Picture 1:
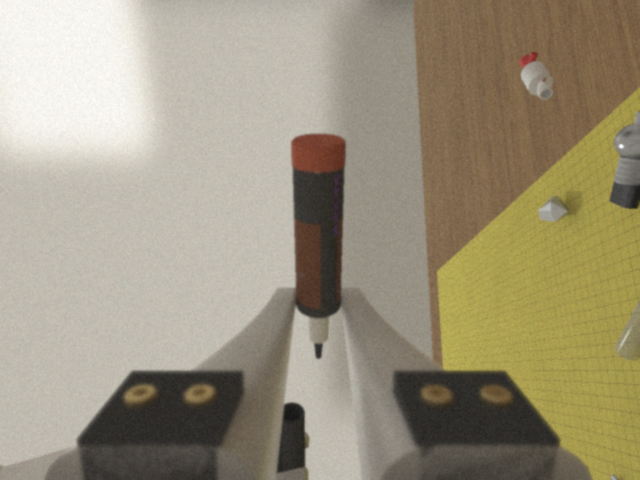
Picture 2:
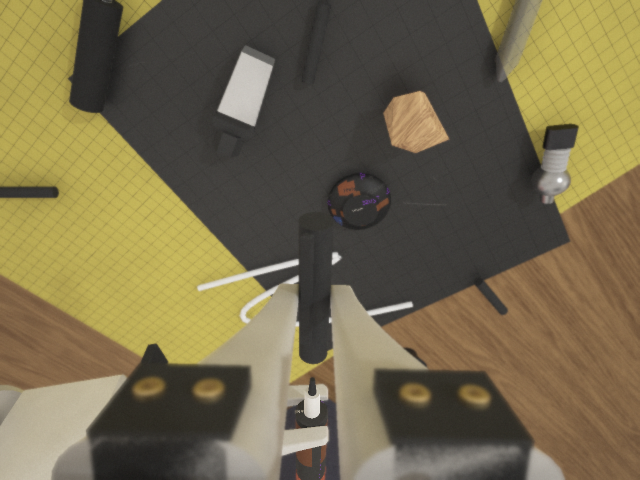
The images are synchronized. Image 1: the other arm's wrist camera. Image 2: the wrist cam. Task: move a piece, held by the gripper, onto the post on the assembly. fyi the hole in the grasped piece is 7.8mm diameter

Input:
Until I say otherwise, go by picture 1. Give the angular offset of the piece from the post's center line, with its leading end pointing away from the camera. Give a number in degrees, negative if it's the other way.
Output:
0
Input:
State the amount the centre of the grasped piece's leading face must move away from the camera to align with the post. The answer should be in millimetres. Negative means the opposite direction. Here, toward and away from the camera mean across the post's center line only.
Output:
-0.5
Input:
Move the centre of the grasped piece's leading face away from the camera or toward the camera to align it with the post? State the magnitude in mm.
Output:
toward, 0.5 mm
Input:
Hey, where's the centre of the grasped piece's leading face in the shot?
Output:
[291, 412]
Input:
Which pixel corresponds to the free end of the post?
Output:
[318, 356]
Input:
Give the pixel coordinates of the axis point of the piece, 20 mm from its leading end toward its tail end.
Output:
[292, 449]
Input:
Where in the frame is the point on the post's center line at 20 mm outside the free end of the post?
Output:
[318, 399]
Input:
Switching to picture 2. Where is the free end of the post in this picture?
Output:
[312, 379]
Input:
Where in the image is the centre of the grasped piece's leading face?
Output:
[313, 353]
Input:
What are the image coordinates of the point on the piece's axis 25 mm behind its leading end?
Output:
[314, 299]
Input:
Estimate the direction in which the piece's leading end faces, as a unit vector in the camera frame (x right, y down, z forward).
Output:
[-0.02, 0.82, 0.57]
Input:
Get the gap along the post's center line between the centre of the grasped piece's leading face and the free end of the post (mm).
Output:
26.3 mm
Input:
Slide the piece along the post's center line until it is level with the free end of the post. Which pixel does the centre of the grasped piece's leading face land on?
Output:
[312, 400]
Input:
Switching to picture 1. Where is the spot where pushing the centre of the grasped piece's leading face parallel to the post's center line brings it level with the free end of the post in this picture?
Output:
[289, 356]
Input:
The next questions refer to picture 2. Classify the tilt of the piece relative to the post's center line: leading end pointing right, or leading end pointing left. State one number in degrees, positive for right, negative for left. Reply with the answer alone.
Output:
0
